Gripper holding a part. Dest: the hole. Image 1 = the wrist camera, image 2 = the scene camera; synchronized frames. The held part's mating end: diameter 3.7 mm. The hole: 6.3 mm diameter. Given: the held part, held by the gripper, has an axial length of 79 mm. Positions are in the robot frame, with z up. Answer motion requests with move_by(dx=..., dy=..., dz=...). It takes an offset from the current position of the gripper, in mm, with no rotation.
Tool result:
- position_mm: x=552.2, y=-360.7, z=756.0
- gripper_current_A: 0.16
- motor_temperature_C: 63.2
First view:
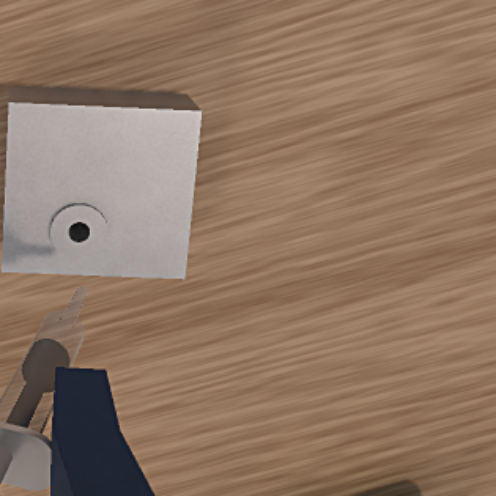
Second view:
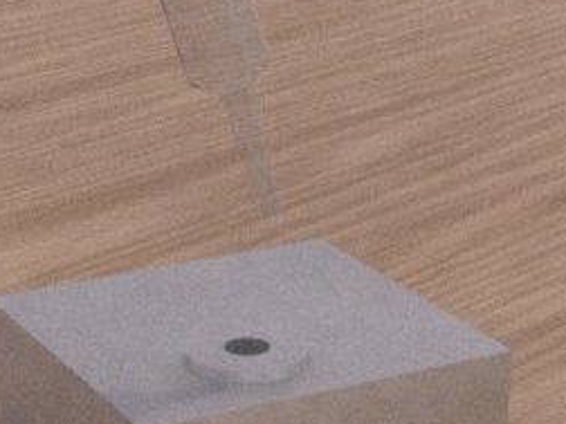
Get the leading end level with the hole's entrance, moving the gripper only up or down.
move_by(dx=0.0, dy=0.0, dz=-20.8)

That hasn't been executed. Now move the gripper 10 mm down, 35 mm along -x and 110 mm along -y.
move_by(dx=-35.0, dy=-110.0, dz=-10.0)
